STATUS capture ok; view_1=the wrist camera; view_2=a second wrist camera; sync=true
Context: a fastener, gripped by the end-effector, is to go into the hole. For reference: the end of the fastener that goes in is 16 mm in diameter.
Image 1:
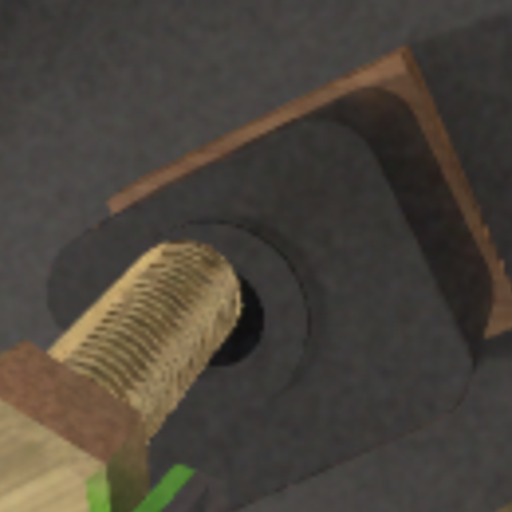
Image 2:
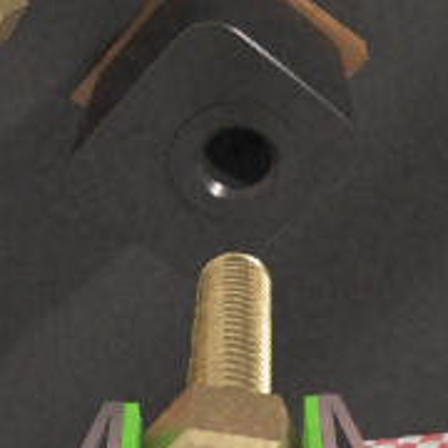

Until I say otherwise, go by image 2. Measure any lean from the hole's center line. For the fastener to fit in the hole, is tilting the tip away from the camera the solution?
No
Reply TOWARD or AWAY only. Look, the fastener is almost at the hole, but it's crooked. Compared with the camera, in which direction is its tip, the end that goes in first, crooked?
AWAY
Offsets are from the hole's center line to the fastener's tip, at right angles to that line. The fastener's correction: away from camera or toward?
Toward the camera.
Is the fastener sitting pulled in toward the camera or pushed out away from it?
Pushed out away from the camera, 13.1 mm.
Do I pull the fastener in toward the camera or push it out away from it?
Pull it in toward the camera, 13.1 mm.
